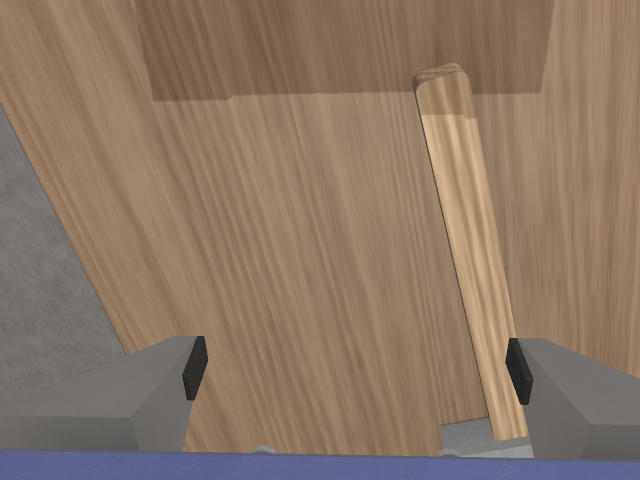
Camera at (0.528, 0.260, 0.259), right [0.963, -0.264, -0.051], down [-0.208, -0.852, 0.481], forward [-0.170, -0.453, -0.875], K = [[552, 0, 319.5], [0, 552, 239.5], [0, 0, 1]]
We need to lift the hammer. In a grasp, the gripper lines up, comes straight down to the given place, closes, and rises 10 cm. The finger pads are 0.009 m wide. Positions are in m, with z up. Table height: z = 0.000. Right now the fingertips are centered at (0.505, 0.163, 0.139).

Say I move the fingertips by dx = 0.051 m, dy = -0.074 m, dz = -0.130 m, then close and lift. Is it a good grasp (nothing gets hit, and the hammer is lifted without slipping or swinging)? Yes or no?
No

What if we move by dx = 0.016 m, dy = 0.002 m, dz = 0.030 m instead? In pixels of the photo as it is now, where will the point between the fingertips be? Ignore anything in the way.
(423, 418)
